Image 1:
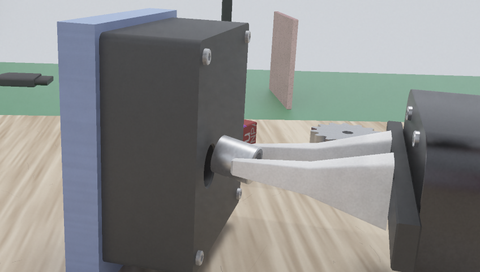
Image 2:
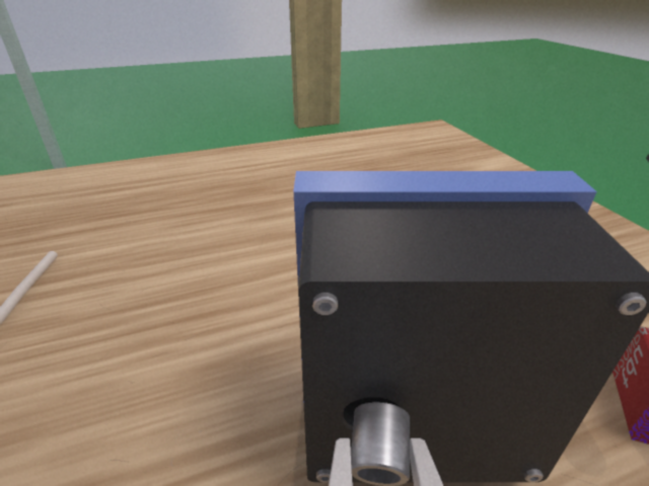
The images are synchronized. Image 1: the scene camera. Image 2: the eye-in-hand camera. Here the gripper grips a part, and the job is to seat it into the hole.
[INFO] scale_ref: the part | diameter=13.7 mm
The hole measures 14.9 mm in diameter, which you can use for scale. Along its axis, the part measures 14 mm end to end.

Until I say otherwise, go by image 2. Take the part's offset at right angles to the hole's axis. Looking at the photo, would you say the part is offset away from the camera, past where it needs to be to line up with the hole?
No

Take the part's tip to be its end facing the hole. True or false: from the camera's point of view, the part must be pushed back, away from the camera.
True

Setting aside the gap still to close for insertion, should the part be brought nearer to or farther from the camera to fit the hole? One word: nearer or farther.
farther

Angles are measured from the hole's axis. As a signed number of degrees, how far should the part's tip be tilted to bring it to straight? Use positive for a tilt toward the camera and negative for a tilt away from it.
-9°

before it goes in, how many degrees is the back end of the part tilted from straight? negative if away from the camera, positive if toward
-9°

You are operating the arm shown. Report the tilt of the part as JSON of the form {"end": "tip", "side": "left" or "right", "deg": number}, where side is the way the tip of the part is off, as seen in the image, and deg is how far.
{"end": "tip", "side": "right", "deg": 10}

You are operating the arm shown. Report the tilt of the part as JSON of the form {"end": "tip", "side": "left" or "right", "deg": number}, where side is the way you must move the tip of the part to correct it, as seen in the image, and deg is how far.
{"end": "tip", "side": "left", "deg": 10}

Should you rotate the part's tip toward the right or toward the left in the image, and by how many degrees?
Toward the left, 10°

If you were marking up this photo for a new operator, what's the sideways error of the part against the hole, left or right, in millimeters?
Right, 2.6 mm

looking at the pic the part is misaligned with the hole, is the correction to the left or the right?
to the left

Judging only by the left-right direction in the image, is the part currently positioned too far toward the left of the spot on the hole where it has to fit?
No
